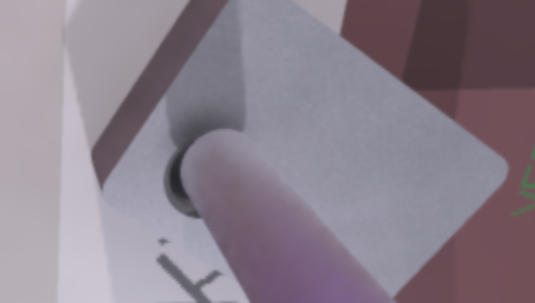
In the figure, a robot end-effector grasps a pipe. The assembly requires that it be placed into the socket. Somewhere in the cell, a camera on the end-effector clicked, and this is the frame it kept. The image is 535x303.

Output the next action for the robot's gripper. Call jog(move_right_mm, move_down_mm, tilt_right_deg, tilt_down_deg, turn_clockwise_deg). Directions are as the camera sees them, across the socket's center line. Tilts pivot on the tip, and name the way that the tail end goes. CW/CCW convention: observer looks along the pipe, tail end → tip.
jog(-0.2, 3.7, 0, 0, 0)
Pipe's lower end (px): (219, 168)
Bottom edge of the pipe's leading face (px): (213, 204)
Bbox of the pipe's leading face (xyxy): [180, 129, 257, 204]
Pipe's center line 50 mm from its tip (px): (304, 287)
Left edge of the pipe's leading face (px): (181, 168)
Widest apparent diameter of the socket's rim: 80 px
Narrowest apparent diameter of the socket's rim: 68 px
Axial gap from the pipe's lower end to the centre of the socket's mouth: 6 mm
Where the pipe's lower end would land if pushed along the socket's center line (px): (211, 157)
